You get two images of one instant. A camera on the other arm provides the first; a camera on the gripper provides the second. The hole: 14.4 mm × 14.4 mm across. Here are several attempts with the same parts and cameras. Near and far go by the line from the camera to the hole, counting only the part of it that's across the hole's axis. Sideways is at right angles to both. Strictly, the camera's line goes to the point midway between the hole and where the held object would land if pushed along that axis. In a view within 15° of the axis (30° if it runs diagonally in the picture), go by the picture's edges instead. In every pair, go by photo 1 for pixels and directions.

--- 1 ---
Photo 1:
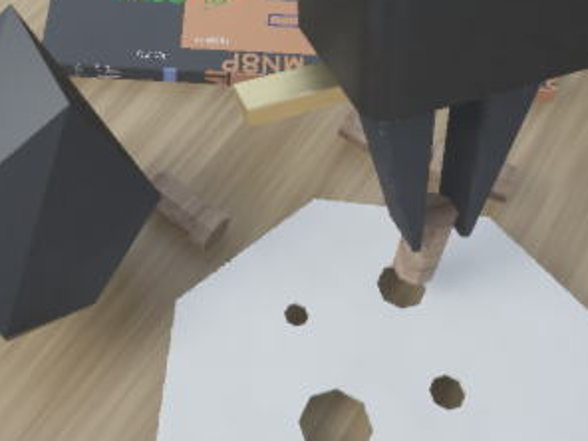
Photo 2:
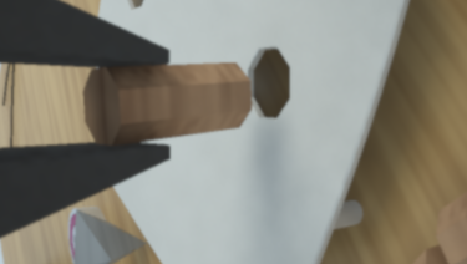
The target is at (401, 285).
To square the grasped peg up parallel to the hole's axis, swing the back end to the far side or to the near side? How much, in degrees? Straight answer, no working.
near side, 9 degrees
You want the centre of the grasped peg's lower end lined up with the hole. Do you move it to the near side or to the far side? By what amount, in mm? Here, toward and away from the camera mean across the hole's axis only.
near side, 2.6 mm
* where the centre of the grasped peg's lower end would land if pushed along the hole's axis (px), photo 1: (407, 279)

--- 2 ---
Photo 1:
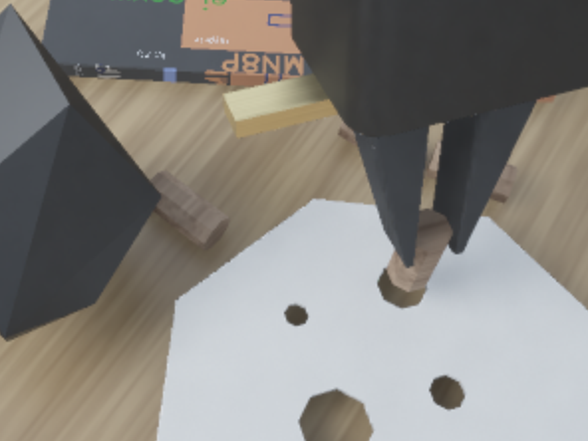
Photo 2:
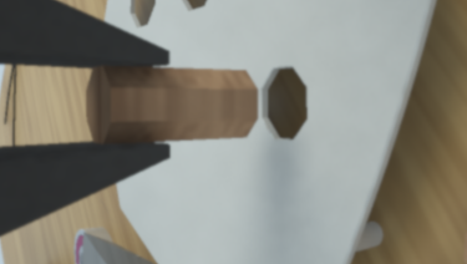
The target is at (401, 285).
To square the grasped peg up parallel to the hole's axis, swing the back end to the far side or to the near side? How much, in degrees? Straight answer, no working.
0 degrees
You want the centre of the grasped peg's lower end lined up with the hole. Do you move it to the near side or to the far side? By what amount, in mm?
0.0 mm
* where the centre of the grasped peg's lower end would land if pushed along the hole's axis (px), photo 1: (401, 285)

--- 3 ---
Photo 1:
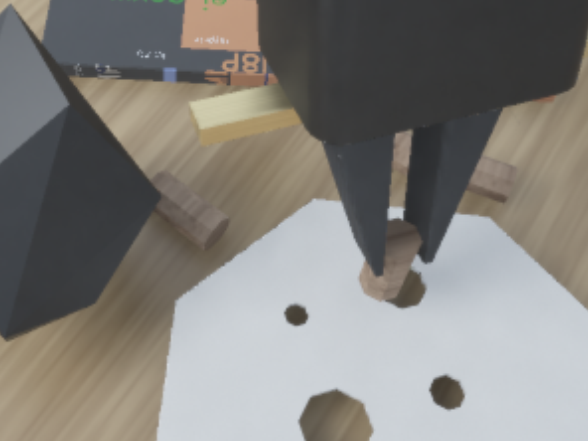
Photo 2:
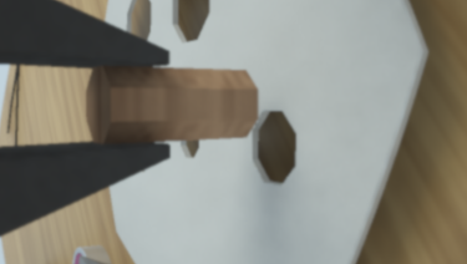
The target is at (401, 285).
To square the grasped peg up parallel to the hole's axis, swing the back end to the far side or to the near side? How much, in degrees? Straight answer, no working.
near side, 1 degree
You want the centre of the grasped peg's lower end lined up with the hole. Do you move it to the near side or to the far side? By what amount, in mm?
far side, 5.7 mm
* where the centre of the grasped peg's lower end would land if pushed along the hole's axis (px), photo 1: (375, 291)

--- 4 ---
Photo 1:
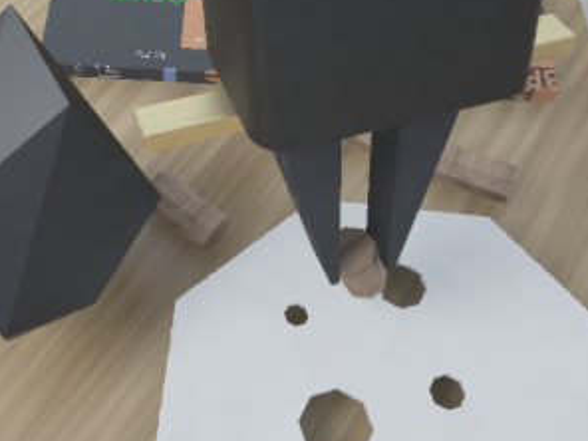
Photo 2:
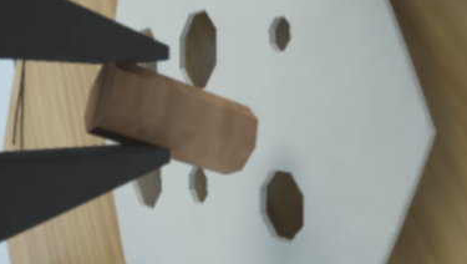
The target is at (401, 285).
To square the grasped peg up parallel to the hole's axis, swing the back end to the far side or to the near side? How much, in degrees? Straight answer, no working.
far side, 14 degrees
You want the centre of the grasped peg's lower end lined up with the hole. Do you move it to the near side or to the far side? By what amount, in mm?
far side, 8.4 mm
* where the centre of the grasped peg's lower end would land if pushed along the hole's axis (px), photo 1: (358, 292)

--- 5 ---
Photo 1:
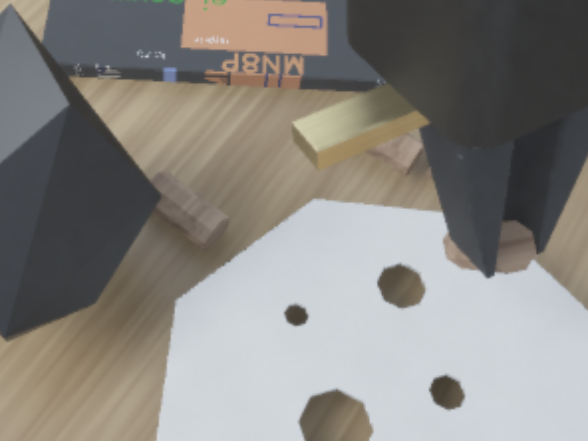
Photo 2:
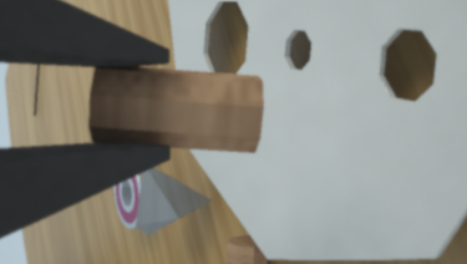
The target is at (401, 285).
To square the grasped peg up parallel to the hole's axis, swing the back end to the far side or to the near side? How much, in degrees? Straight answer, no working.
far side, 20 degrees
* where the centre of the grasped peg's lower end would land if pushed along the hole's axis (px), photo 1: (438, 291)

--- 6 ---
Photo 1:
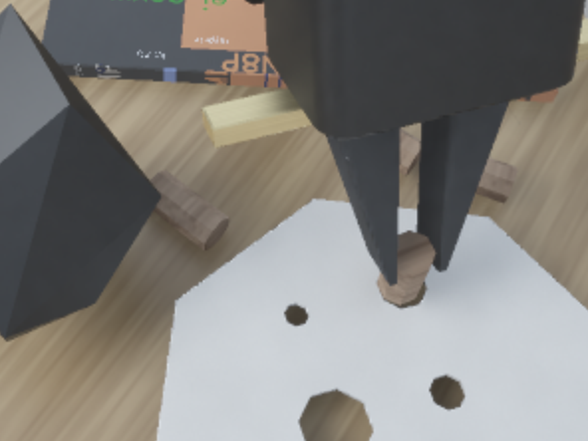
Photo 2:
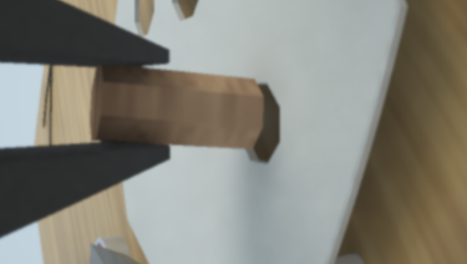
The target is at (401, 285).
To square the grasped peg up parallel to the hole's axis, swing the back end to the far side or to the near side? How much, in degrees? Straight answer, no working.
far side, 6 degrees
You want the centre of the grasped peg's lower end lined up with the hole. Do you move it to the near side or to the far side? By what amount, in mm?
far side, 1.1 mm
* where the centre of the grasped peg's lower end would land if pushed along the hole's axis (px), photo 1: (397, 286)
